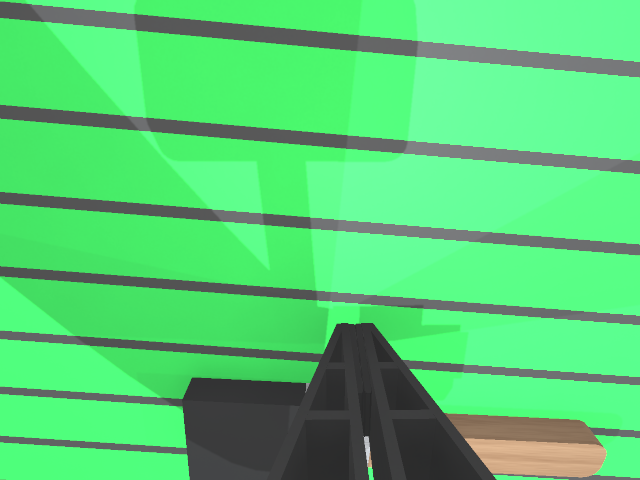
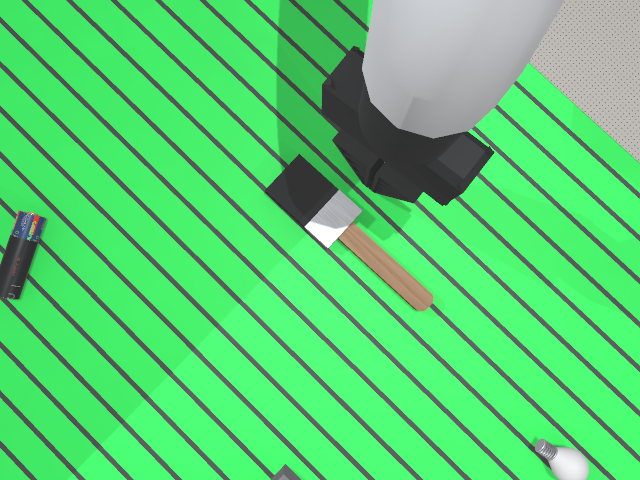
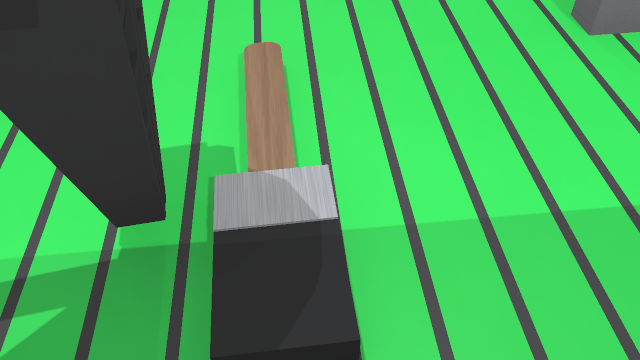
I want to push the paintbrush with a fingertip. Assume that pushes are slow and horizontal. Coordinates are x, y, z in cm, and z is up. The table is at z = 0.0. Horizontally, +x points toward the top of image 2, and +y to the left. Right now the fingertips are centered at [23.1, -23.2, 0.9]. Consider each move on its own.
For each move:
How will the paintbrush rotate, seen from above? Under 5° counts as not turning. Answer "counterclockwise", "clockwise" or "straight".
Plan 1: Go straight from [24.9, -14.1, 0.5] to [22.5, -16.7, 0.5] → straight
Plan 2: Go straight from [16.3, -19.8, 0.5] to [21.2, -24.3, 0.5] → counterclockwise
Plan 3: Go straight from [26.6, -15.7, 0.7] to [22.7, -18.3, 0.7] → straight
